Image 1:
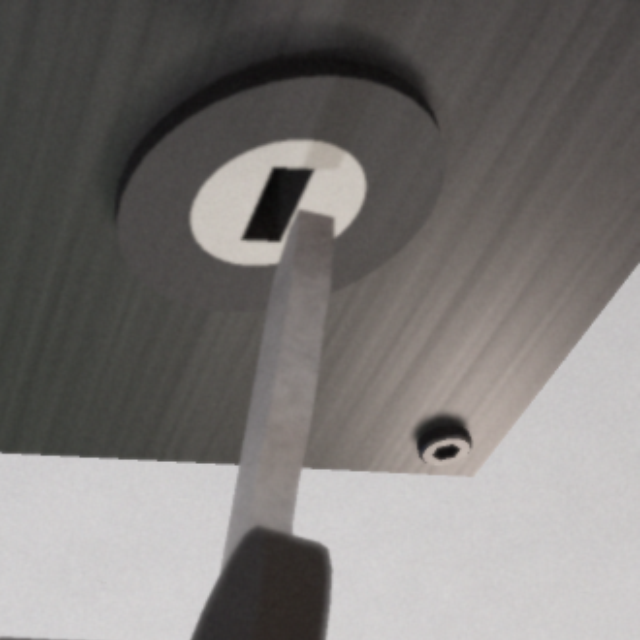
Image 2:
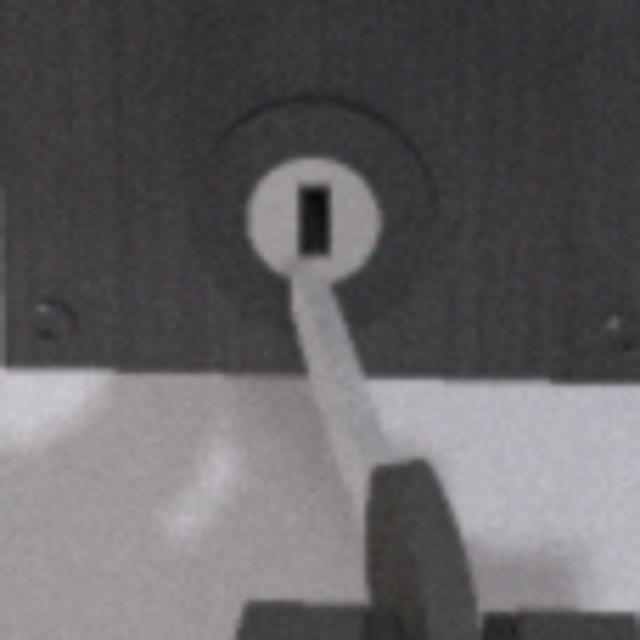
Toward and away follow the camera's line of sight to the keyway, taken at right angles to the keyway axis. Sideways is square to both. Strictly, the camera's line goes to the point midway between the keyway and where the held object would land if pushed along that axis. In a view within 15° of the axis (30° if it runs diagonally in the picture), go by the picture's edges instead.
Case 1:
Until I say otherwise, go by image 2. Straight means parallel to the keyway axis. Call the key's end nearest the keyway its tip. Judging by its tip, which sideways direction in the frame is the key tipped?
Left
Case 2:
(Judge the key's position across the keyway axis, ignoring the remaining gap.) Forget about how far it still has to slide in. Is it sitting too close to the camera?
No
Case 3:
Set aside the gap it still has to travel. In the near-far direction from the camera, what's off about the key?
It's too far from the camera.
